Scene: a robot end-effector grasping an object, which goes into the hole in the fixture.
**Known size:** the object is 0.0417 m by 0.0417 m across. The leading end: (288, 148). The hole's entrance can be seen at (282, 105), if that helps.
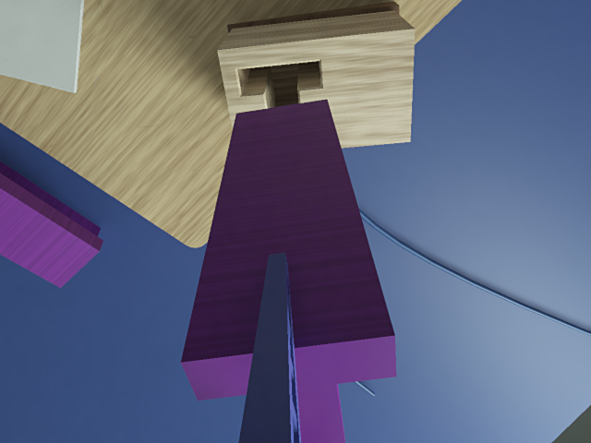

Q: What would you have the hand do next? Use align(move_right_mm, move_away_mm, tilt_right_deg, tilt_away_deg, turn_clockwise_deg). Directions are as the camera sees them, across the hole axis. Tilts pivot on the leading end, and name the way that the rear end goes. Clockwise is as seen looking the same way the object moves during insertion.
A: align(-4.6, -8.0, -3, 0, 2)
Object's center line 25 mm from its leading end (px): (289, 172)
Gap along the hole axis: 36 mm
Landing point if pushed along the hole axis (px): (290, 121)
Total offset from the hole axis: 9 mm
